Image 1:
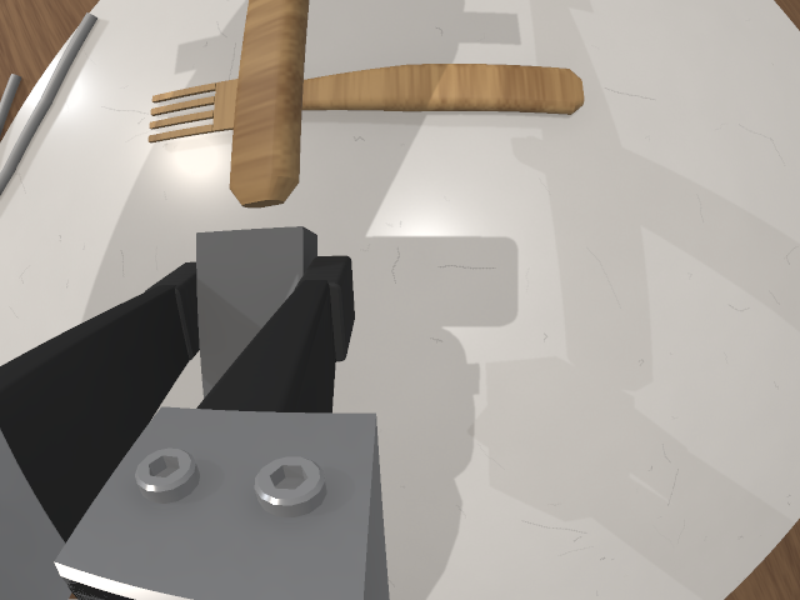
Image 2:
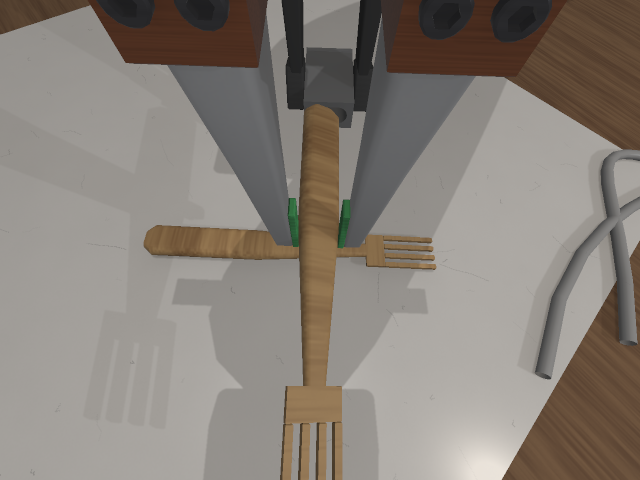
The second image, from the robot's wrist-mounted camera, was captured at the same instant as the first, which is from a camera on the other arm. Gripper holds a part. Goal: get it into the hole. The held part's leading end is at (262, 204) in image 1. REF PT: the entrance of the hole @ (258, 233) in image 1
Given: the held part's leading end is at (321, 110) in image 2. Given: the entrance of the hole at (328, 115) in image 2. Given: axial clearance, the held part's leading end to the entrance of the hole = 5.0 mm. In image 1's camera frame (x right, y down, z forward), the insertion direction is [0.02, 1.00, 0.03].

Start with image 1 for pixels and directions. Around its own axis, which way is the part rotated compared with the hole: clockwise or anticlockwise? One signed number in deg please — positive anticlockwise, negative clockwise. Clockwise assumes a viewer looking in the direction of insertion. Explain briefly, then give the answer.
Across its leading end, its midline runs from (245, 207) to (281, 200)
Matched to the hole, that would run from (240, 205) to (285, 202)
So it's rolled about 23° clockwise
Answer: -23
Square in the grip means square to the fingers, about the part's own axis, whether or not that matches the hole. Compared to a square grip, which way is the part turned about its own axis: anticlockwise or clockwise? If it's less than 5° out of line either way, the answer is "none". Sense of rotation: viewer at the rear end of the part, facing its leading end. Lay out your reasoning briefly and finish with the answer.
Across its leading end, its midline runs from (245, 207) to (281, 200)
Square in the fingers, that would run from (240, 205) to (285, 202)
So it's rolled about 23° clockwise
Answer: clockwise
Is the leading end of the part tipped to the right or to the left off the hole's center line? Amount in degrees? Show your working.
Leading end at (262, 204)
50 mm back along its center line: (277, 5)
If it were straight, that would be at (275, 1)
The difference has a component of 3.1 px to the right
At about 4.2 px/mm, that's 3.1 / 4.2 = 0.7 mm
Its rear end leans asin(0.7 / 50) = 1° that way, so its leading end points to the left
Answer: 1° left
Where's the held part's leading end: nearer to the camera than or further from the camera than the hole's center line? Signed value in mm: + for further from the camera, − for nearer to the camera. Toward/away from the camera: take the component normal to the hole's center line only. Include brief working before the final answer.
Image 1: leading end at (262, 204), hole at (258, 233)
Image 2: leading end at (321, 110), hole at (328, 115)
Let g be the gap along the axis, d the offset away from image 1's camera, and s the offset to the right in image 1
s ≈ 0.8 mm
In image 1 it looks 6.0 mm out along the axis: 0.99 g - 0.12 d = 6.0
In image 2 it looks -2.2 mm out along the axis: 0.68 g + 0.7 d + 0.2 s = -2.2
Solving: g = 5.1 mm, d = -8.3 mm
Answer: -8.3
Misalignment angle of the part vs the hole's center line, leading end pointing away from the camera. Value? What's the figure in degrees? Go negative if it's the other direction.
-2
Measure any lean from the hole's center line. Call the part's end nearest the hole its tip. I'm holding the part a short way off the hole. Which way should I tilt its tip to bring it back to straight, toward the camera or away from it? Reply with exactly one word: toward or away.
away
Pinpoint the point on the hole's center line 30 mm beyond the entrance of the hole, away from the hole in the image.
(262, 106)
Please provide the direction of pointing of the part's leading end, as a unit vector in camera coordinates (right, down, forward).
[0.02, 1.00, 0.00]
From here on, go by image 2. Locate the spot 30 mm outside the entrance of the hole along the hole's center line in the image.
(327, 164)
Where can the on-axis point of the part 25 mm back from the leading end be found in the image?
(320, 154)
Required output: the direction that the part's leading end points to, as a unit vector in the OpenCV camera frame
[0.02, -0.92, 0.39]
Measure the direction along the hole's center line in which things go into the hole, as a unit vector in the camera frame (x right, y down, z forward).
[0.01, -0.91, 0.42]
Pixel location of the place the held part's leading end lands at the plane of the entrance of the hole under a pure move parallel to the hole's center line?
(321, 102)
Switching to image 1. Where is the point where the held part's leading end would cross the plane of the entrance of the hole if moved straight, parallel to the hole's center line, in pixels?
(262, 228)
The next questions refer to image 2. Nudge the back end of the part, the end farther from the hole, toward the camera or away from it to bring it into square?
Toward the camera
